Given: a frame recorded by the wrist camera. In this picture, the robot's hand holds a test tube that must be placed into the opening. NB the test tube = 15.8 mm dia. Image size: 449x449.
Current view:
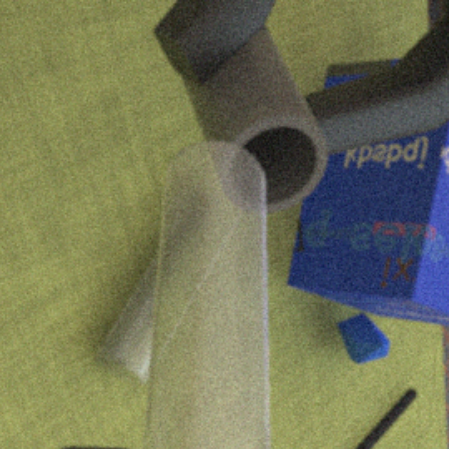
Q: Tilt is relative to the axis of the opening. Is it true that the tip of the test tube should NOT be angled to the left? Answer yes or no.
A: no
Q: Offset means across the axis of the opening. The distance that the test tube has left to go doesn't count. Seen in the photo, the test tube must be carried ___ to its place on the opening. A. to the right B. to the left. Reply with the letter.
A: A
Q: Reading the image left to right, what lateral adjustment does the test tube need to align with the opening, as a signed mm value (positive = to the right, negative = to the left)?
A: +10.0 mm
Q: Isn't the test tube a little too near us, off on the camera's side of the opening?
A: Yes
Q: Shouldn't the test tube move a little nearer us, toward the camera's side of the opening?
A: No
